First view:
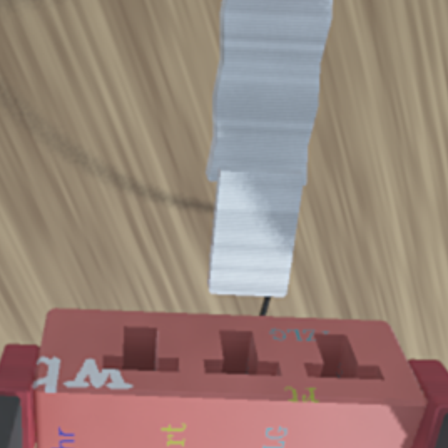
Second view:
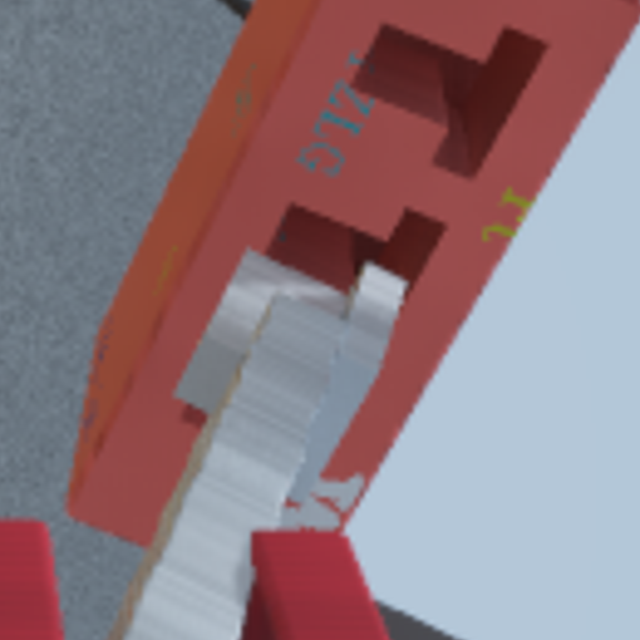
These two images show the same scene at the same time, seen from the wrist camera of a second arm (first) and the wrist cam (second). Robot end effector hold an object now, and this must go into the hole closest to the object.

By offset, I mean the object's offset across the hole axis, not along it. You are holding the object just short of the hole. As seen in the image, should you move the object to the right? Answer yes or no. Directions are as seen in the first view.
Yes

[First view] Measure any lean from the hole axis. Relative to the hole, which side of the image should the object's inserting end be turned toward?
Left

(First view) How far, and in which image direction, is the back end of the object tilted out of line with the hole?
2° to the left

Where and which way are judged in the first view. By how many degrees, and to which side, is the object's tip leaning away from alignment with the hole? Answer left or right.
2 degrees, right

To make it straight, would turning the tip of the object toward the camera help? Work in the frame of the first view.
No

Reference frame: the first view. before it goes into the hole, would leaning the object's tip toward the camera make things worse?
yes

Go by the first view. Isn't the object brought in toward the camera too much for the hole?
No
